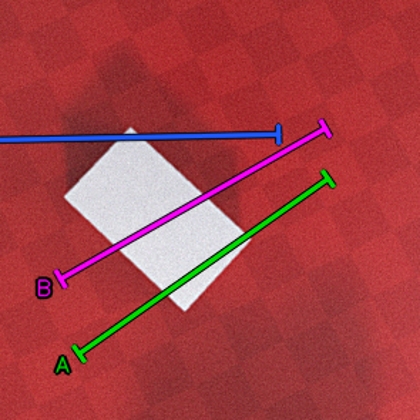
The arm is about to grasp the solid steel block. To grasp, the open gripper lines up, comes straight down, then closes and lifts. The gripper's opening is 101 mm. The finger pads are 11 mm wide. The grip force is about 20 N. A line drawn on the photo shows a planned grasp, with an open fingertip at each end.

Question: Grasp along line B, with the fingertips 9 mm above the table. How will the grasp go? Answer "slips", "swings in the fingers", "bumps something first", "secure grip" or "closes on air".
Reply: secure grip
